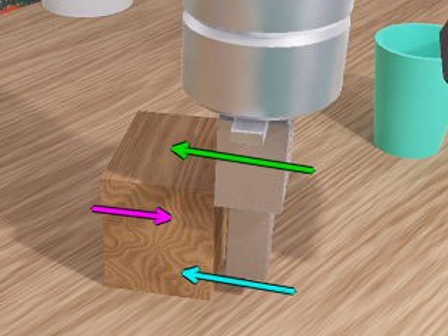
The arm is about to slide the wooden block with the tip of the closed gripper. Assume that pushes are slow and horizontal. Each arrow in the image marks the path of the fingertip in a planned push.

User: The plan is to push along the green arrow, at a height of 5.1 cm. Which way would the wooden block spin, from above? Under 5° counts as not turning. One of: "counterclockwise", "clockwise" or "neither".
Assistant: counterclockwise
